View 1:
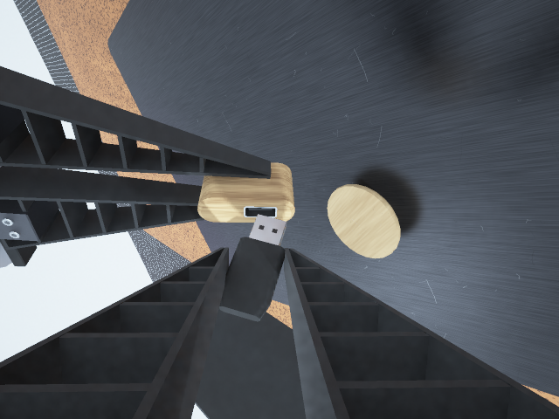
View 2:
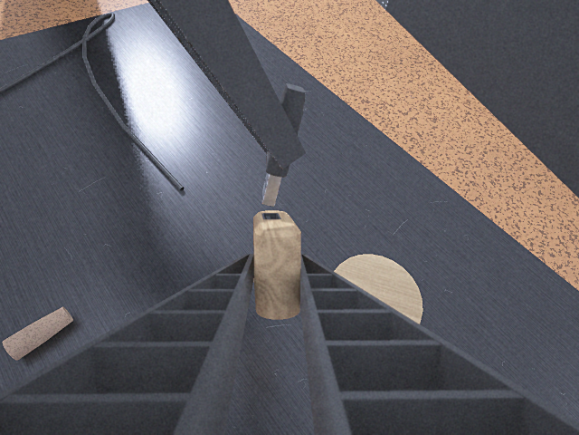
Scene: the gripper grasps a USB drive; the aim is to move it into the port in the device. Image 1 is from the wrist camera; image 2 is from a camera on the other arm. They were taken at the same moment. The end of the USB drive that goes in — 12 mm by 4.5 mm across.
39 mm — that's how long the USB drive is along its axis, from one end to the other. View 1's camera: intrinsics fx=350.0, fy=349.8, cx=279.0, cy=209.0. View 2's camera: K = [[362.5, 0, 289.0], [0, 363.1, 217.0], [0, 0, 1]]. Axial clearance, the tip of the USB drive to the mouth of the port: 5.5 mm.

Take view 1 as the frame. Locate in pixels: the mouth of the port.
(260, 212)
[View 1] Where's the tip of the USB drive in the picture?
(272, 220)
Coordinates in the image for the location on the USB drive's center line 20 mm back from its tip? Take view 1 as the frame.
(256, 264)
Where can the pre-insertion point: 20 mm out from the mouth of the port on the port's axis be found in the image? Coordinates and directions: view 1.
(259, 249)
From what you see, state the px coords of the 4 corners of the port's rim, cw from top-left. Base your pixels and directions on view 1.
(245, 207), (275, 208), (275, 216), (245, 216)
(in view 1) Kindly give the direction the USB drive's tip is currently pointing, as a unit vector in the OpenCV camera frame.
[0.27, -0.78, 0.56]
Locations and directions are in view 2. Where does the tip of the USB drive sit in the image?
(268, 199)
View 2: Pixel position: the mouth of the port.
(271, 216)
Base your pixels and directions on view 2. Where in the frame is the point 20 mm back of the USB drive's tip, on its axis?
(281, 145)
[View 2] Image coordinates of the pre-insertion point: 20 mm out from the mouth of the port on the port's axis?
(270, 158)
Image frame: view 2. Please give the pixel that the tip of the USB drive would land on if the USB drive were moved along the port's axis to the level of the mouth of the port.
(268, 214)
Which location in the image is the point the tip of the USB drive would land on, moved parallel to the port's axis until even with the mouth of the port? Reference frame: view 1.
(271, 211)
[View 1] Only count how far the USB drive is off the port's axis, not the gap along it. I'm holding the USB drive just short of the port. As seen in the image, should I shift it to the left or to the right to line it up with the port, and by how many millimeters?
To the left, 5 mm
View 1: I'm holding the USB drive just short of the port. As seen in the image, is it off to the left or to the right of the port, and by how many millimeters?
To the right, 5 mm
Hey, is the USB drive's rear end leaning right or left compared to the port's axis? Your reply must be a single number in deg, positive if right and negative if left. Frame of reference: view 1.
-17
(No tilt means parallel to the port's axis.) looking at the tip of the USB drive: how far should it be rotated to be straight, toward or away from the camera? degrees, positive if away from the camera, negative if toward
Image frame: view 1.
+12°
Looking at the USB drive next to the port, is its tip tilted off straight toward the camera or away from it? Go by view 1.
Its tip is tilted off toward the camera.
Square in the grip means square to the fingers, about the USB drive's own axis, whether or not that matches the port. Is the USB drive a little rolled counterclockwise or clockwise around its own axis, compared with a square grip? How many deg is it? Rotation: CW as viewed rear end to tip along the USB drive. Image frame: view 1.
0°
